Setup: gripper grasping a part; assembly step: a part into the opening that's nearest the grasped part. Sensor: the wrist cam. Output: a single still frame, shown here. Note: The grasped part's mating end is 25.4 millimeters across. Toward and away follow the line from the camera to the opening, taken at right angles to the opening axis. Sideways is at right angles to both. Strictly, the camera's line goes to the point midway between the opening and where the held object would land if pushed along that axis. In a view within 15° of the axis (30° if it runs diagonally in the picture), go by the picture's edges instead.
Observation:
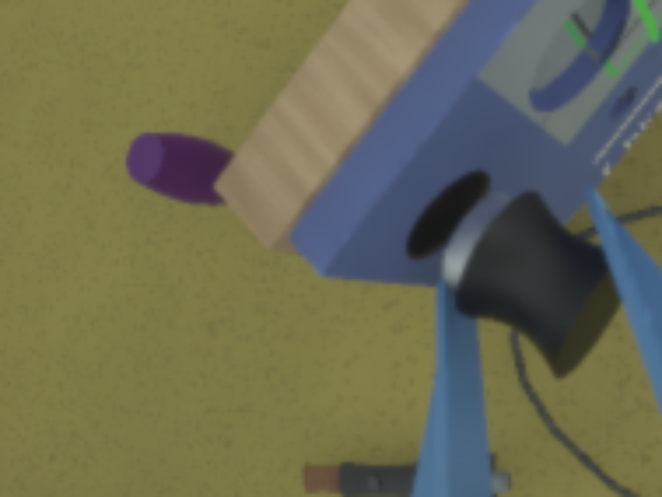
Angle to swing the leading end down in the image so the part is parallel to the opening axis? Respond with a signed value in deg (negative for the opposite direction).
-10

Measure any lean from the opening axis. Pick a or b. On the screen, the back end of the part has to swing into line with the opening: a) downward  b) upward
a

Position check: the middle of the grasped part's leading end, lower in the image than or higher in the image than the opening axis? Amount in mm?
0 mm

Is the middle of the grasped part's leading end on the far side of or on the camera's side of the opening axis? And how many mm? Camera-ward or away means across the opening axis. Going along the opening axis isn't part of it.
Unclear from this view: probably between 3 mm to the camera's side and 7 mm to the far side. A closer look or another angle would help.

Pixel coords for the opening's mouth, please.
[449, 216]

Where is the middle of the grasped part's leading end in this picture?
[475, 238]

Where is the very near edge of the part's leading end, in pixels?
[459, 225]

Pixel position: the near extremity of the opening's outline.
[433, 201]

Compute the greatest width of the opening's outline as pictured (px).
107 px

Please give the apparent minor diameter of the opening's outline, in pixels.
40 px

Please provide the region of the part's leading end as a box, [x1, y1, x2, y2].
[442, 193, 505, 282]

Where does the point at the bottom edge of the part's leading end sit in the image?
[446, 281]

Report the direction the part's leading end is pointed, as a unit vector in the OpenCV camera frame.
[-0.76, -0.46, 0.46]

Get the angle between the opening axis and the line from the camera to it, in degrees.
68°

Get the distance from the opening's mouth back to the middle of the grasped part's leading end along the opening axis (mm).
9 mm

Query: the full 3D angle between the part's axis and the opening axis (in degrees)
11°
